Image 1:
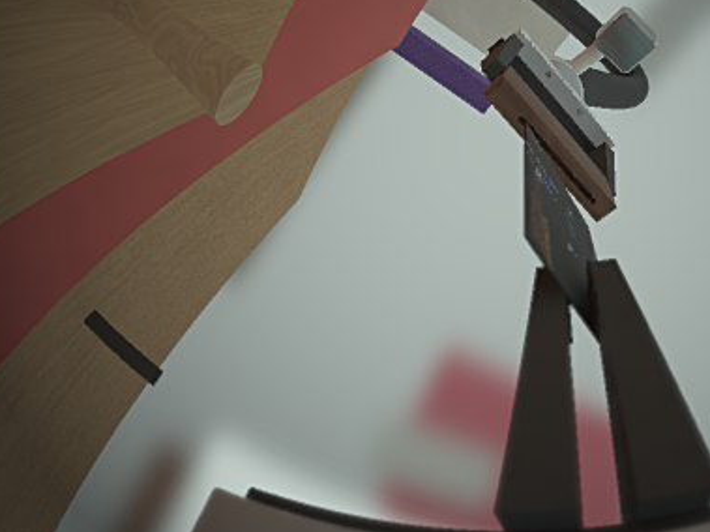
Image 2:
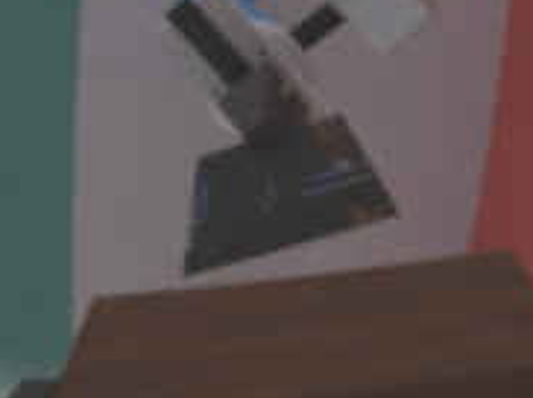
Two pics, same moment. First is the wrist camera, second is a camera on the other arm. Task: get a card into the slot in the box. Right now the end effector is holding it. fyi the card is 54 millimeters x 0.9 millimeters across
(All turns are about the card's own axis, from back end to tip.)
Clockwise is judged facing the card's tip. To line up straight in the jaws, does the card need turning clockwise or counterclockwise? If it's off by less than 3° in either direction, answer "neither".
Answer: Counterclockwise
